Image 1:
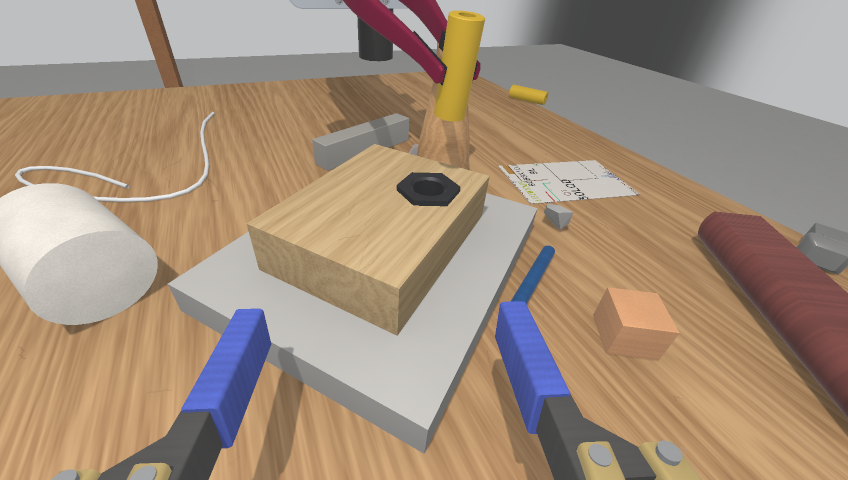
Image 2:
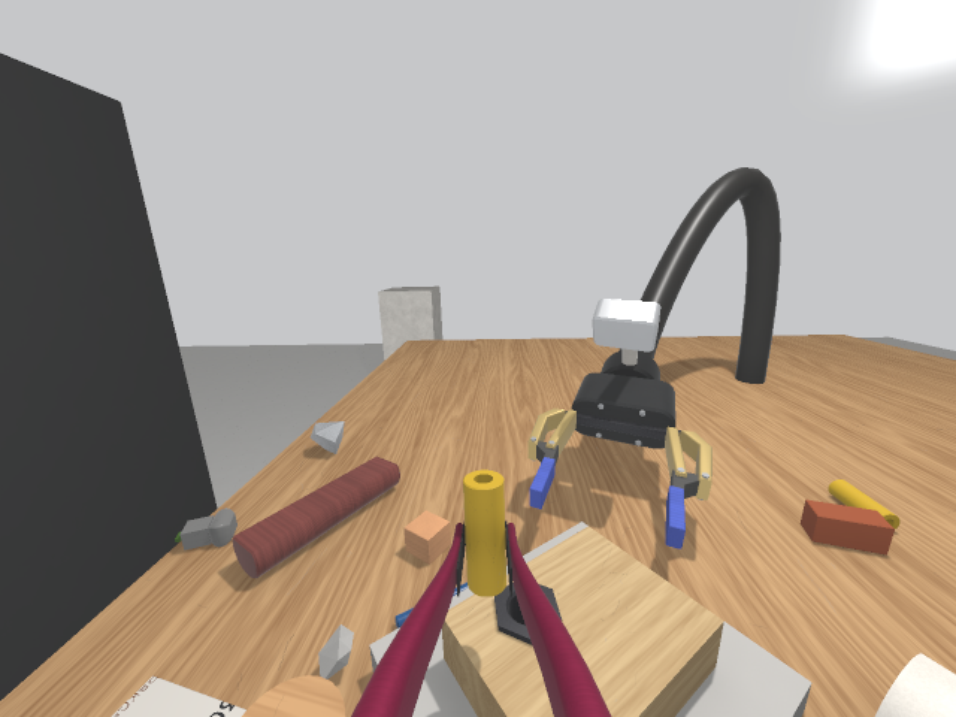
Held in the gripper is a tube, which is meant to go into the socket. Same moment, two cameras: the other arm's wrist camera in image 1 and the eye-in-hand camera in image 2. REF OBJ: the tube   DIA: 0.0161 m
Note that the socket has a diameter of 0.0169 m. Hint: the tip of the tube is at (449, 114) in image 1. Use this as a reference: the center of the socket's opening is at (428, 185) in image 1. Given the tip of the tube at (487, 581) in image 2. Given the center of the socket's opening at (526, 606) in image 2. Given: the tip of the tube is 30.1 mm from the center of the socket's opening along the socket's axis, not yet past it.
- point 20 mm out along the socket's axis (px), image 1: (431, 149)
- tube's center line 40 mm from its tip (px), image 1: (464, 28)
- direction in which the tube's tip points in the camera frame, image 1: [-0.11, 0.74, 0.67]
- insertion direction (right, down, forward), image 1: [-0.05, 0.79, 0.61]
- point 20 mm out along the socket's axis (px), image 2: (527, 571)
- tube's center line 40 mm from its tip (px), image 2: (483, 491)
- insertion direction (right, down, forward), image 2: [0.03, 0.97, 0.26]
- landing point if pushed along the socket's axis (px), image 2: (488, 638)
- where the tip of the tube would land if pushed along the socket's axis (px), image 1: (443, 167)

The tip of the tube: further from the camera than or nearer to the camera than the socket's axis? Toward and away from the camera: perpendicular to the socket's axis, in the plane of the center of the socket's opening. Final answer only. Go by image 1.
further

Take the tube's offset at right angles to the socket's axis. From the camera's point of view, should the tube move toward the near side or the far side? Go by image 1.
Toward the near side.

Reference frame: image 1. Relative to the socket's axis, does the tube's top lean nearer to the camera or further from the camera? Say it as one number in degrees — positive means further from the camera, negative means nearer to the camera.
-5

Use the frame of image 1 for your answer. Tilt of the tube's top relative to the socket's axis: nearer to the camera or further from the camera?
nearer

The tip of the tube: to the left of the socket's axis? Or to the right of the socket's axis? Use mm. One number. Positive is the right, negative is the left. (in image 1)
7

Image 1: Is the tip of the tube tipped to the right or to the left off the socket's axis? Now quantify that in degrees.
left, 4°

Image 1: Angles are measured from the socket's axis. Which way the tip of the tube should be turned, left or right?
It should be turned to the right.

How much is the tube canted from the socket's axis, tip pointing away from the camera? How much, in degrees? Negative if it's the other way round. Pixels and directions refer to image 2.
-6

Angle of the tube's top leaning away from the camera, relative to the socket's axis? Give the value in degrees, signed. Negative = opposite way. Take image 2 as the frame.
6

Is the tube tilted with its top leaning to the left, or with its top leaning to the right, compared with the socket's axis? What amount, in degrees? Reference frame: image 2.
left, 1°
